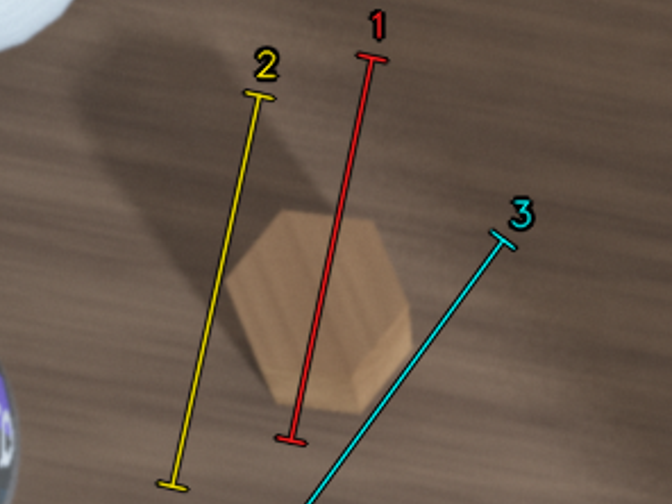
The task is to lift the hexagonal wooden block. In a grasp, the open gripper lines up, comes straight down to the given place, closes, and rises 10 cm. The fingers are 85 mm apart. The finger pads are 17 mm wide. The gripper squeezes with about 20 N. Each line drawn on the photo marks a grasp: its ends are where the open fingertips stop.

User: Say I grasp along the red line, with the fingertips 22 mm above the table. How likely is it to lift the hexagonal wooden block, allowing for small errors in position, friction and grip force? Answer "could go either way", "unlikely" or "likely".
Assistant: likely
